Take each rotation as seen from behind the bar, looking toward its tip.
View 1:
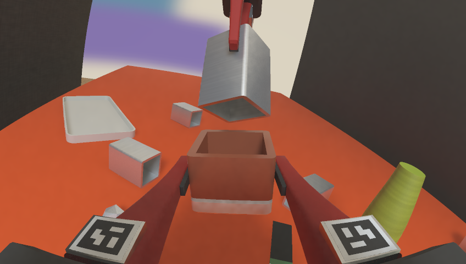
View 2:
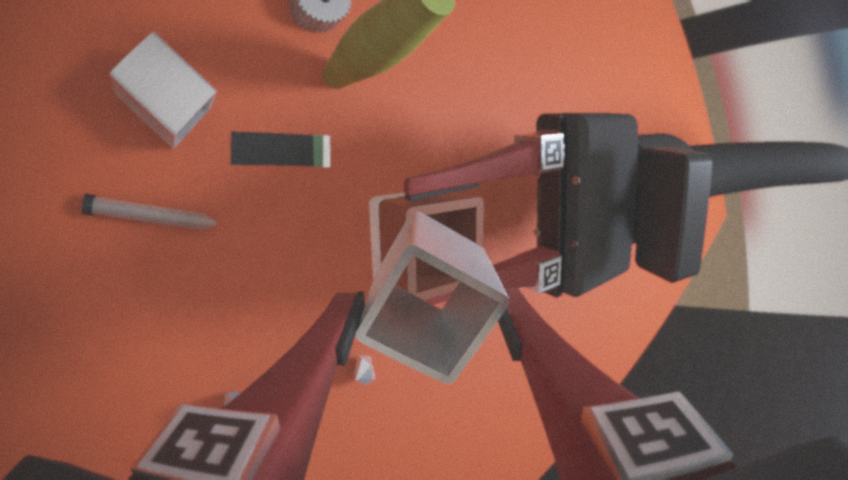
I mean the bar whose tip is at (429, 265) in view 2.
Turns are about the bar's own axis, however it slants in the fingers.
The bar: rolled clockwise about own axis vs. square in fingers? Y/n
yes
